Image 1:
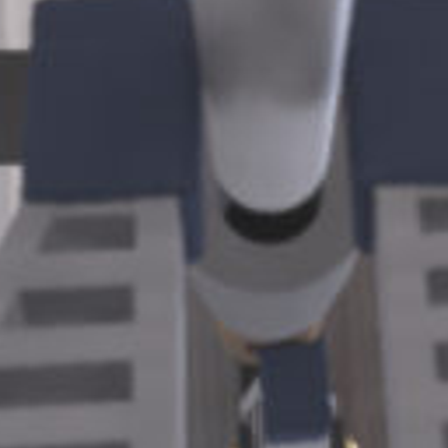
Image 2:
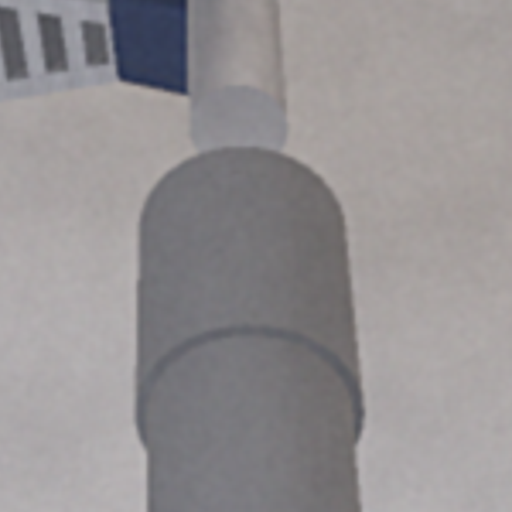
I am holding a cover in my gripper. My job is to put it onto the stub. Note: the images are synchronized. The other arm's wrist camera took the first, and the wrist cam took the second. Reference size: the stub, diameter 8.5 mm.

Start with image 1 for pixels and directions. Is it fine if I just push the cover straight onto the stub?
Yes. It's lined up and straight, so guide it straight on.
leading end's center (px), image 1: [269, 191]
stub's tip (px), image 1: [270, 154]
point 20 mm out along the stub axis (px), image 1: [269, 201]
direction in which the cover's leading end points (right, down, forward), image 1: [0.08, -0.25, -0.96]
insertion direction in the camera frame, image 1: [0.08, -0.25, -0.96]
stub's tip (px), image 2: [238, 129]
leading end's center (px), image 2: [242, 234]
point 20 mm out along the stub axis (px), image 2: [244, 268]
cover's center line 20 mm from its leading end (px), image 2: [249, 393]
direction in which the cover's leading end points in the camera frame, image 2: [-0.10, -0.75, 0.66]
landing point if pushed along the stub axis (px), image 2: [238, 129]
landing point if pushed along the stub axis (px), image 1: [270, 154]
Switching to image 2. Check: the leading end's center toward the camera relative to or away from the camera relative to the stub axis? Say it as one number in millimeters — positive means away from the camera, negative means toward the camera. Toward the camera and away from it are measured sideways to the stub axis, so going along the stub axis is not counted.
0.0
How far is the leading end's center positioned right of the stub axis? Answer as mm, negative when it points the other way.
0.0
